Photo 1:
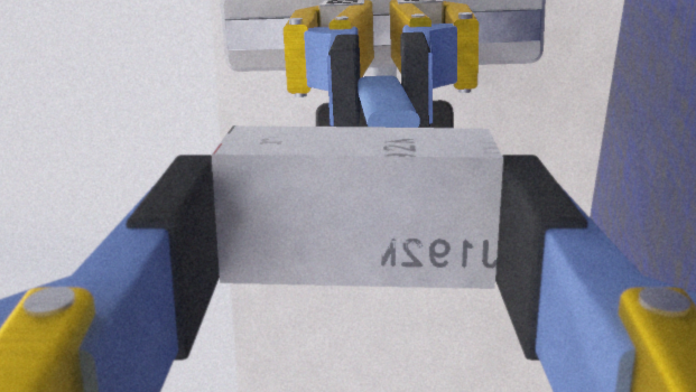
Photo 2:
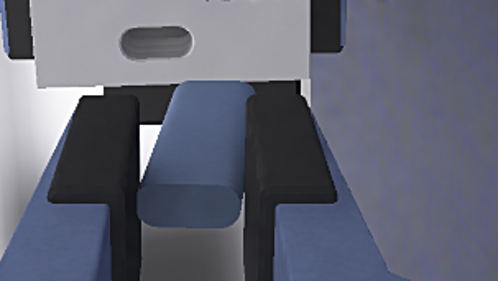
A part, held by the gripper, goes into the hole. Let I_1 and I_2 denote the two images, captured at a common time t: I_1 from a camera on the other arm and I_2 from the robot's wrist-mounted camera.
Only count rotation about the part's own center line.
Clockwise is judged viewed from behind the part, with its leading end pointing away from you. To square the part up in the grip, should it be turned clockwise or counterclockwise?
Clockwise
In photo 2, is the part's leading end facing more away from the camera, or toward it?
Away
